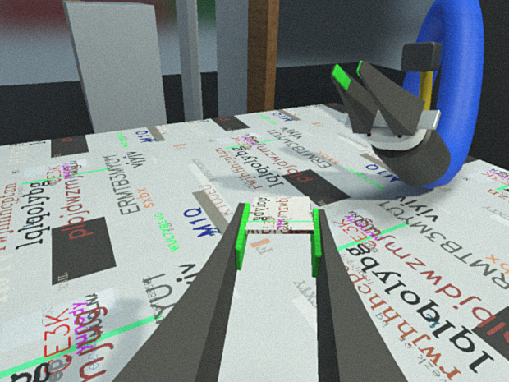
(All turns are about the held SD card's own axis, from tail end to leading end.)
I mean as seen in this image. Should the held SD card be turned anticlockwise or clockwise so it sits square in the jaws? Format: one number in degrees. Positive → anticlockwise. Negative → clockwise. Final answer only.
-5
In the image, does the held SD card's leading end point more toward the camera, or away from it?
Away
